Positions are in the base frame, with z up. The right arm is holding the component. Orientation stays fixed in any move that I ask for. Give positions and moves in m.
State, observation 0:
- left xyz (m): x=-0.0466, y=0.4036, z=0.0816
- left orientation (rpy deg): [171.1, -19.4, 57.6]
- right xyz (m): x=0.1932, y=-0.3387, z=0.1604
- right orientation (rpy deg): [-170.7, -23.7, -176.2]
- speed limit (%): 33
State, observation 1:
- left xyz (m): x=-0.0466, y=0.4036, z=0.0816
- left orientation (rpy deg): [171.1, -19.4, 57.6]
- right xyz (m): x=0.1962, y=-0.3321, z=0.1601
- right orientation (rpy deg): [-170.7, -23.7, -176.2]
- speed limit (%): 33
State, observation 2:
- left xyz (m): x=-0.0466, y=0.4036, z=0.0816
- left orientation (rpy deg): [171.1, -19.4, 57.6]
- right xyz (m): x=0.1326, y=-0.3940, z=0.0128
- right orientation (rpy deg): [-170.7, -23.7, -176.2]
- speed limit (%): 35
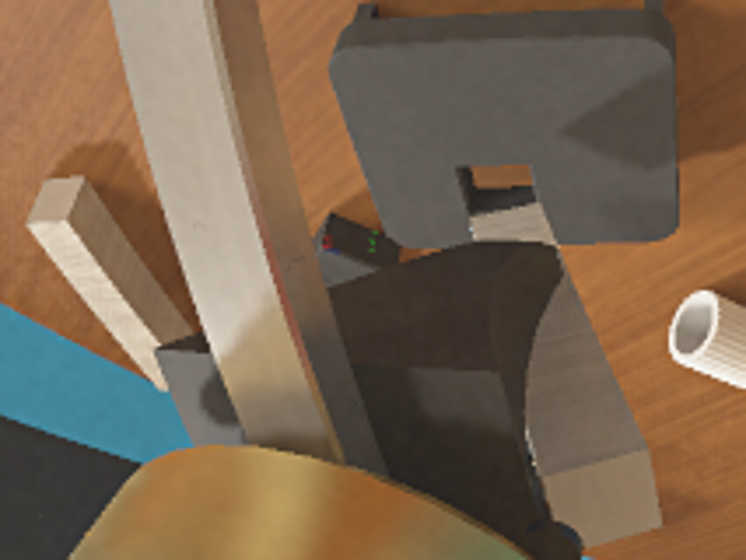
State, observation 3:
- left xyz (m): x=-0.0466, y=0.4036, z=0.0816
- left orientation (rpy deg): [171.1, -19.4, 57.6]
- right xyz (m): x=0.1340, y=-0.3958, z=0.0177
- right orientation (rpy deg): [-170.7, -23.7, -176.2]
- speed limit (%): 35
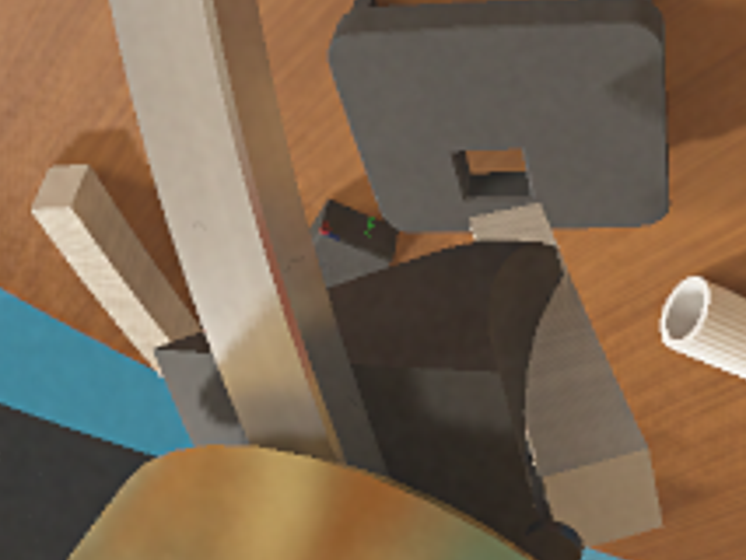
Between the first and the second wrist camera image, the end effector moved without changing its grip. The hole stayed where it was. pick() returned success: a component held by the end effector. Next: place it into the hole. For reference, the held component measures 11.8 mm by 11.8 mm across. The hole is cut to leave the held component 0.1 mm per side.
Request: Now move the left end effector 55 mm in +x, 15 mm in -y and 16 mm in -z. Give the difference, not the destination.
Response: x=0.0550, y=-0.0150, z=-0.0160
